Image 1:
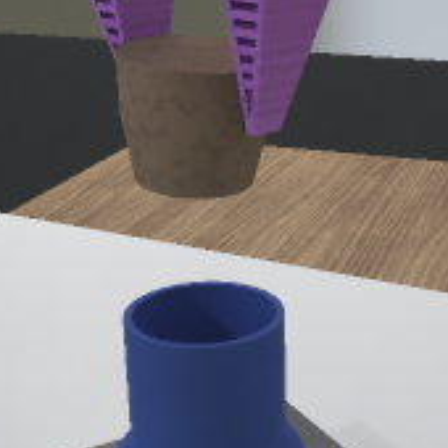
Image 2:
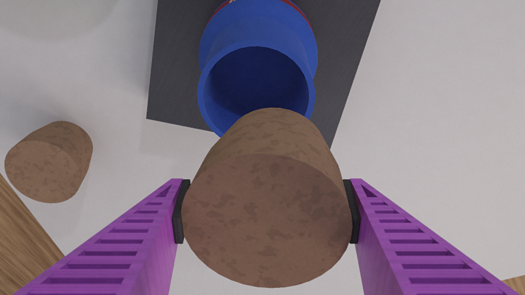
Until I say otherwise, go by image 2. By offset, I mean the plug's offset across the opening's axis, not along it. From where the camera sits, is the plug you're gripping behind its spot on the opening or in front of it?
Behind

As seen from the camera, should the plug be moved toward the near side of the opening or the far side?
near

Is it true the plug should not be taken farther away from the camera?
Yes

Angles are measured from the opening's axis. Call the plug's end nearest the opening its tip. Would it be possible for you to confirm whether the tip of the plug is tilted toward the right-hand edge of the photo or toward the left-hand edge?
It is tilted toward the right-hand edge.

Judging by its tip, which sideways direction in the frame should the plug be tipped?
Left

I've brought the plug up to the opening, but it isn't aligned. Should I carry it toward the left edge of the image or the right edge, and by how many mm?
The left edge, 5.5 mm

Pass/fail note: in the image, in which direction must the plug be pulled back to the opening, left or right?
Left
